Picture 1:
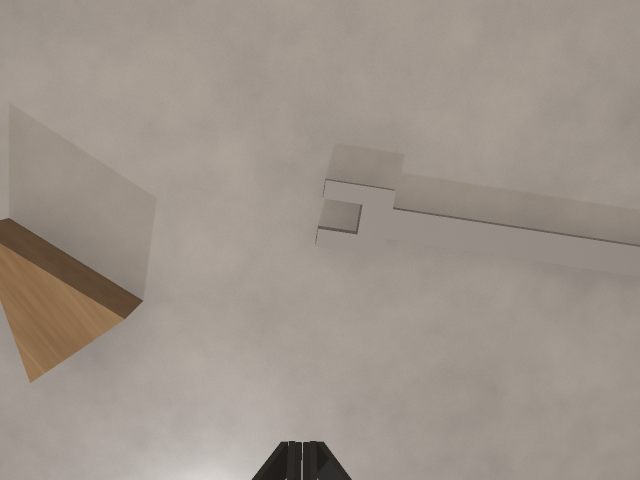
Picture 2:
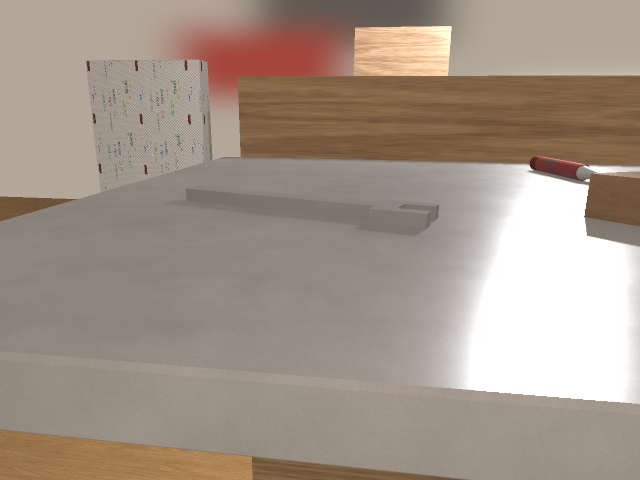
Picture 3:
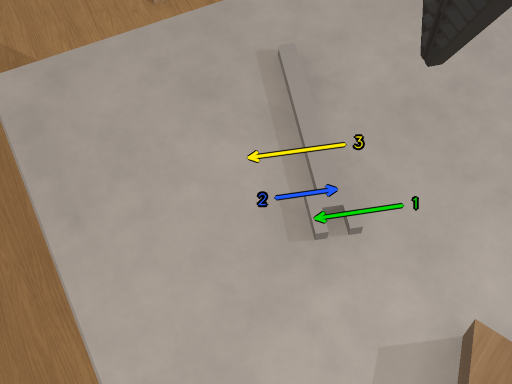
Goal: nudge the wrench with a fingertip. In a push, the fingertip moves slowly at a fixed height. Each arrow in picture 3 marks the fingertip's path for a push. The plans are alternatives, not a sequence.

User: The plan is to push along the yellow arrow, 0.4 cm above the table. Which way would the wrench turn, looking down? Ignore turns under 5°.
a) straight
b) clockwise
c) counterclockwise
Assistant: b

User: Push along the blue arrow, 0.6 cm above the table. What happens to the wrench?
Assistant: It slides, and turns counterclockwise by about 15° (seen from above).

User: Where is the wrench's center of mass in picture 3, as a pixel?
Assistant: [312, 140]
